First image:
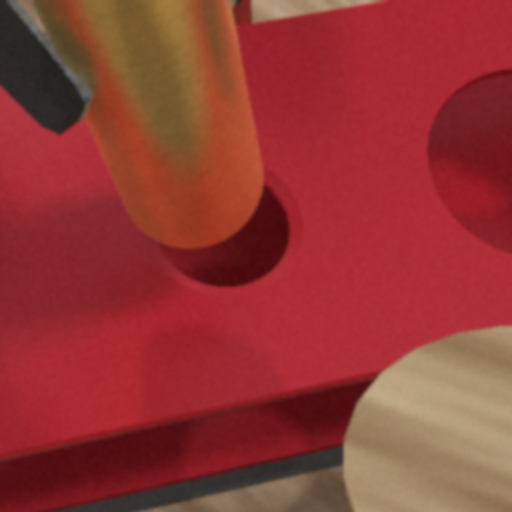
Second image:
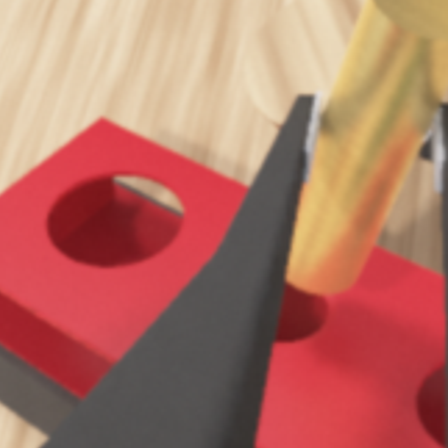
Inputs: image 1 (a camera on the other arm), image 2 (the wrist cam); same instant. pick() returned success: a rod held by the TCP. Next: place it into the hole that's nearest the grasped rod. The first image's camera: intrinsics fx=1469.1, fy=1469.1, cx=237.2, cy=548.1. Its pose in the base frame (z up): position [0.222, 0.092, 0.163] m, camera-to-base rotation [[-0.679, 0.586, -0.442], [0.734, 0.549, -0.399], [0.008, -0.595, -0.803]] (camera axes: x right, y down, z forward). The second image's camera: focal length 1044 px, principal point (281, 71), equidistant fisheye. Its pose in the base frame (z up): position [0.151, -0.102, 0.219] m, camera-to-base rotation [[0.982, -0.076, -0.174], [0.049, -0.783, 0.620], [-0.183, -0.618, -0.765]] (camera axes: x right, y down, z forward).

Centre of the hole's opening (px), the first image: (222, 223)
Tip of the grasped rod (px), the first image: (191, 179)
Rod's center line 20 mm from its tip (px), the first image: (168, 106)
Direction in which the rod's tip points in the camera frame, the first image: [0.10, 0.15, 0.98]
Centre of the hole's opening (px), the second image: (283, 306)
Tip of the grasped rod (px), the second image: (315, 258)
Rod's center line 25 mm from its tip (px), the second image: (355, 166)
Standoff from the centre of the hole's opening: 15.7 mm
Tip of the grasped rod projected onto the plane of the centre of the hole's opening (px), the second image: (314, 312)
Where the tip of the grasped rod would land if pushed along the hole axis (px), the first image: (183, 246)
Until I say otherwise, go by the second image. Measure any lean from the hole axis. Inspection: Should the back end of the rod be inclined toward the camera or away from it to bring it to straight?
The back end should be inclined 2° away from the camera.
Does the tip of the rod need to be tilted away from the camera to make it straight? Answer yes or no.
no
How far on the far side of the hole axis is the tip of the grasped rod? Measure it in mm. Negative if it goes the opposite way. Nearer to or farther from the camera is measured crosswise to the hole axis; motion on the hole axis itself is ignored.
-1.5
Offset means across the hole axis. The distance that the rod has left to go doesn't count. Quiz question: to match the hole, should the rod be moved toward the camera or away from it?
Away from it
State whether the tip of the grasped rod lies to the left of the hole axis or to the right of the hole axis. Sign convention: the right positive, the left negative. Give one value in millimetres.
6.2
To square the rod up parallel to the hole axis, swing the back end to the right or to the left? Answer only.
Left
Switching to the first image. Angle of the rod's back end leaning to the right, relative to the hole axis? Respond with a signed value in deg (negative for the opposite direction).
-10
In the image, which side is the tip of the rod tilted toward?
Right
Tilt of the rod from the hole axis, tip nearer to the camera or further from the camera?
Further
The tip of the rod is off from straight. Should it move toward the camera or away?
toward
